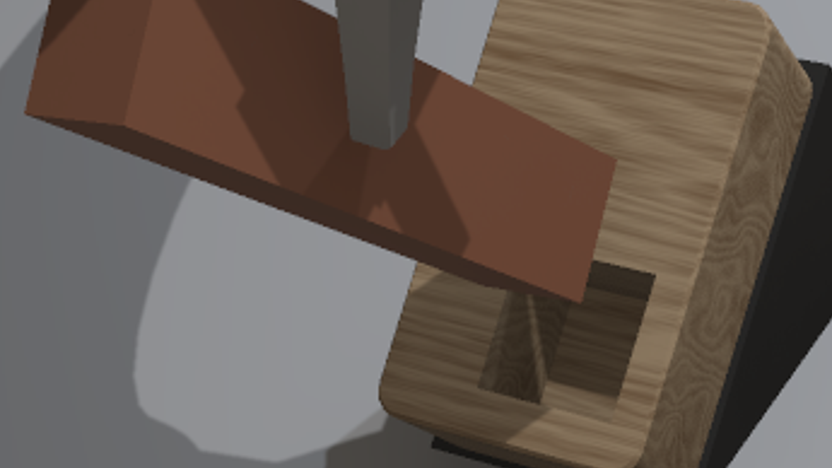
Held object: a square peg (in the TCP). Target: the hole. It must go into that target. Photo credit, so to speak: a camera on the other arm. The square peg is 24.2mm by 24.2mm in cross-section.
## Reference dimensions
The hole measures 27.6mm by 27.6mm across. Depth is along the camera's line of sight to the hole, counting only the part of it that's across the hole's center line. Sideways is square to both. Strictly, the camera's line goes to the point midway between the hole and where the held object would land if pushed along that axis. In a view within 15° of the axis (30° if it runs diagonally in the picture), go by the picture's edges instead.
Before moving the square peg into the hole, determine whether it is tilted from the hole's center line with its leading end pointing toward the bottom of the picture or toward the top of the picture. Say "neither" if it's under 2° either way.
Up
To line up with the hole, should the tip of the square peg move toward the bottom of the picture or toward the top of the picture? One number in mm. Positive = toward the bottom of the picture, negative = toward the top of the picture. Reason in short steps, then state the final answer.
Leading end at (548, 224), hole at (565, 332)
Gap along the axis ≈ 16.4 mm
Pushed straight in, it lands at (587, 256)
Its miss has a component of 74.0 px toward the top of the picture
Scale that way ≈ 5.6 px/mm
Offset = 74.0 / 5.6 = 13.2 mm
Answer: 13.2
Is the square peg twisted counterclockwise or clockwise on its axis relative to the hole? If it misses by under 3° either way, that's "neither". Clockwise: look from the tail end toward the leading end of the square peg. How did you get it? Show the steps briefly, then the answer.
Across its leading end, its midline runs from (531, 294) to (565, 154)
Matched to the hole, that would run from (531, 294) to (565, 154)
So it's rolled about 0°
Answer: neither
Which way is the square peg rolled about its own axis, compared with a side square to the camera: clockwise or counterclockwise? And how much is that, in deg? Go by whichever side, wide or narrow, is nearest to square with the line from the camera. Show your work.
Across its leading end, its midline runs from (531, 294) to (565, 154)
Square to the camera, that would run from (522, 291) to (574, 156)
So it's rolled about 11° counterclockwise
Answer: Counterclockwise, 11°
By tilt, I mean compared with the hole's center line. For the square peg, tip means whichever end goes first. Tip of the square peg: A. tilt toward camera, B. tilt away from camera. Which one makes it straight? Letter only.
B
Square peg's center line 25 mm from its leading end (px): (438, 176)
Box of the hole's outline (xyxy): [476, 243, 656, 423]
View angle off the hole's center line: 30°
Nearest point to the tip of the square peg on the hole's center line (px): (525, 304)
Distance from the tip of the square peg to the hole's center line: 14.2 mm
